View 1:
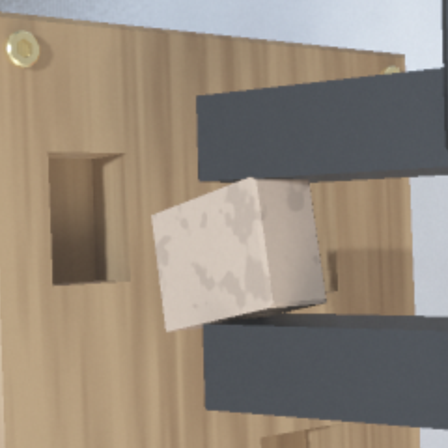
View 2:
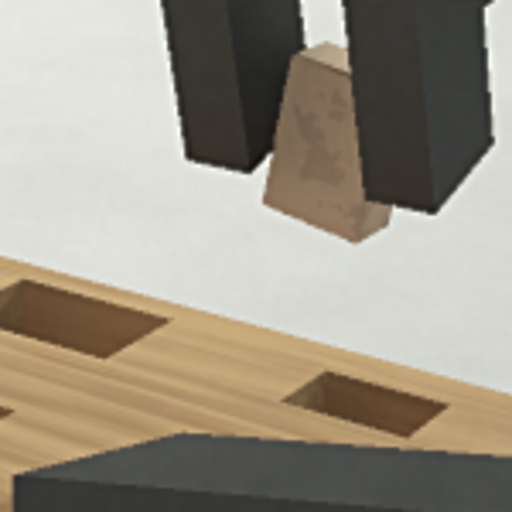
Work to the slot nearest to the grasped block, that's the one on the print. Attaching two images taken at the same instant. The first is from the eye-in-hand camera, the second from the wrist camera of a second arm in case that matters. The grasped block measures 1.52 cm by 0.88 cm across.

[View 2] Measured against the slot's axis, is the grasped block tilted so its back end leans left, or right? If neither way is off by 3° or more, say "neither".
right
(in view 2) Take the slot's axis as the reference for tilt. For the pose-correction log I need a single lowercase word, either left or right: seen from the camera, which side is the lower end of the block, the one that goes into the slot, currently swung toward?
left
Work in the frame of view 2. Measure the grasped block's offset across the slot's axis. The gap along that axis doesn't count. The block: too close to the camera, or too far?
Too far
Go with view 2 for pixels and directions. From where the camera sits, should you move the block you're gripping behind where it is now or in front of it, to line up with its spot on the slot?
In front
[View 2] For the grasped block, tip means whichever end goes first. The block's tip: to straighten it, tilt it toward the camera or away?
Toward, by 3.9°.
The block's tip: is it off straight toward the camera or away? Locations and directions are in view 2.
Away, by 3.9°.
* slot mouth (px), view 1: (90, 218)
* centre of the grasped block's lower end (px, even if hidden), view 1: (185, 272)
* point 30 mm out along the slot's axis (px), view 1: (207, 208)
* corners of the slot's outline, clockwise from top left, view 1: (47, 151), (125, 153), (130, 281), (52, 286)
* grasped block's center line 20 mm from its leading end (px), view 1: (277, 244)
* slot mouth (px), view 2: (365, 403)
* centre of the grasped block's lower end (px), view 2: (324, 217)
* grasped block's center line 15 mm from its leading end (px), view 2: (346, 116)
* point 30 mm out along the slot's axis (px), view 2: (378, 196)
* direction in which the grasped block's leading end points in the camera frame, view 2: [-0.17, 0.92, 0.36]
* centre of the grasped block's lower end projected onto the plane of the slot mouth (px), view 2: (314, 387)
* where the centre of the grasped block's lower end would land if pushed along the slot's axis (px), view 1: (89, 272)
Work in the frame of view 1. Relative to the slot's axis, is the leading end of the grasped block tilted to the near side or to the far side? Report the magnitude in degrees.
far side, 0.3°
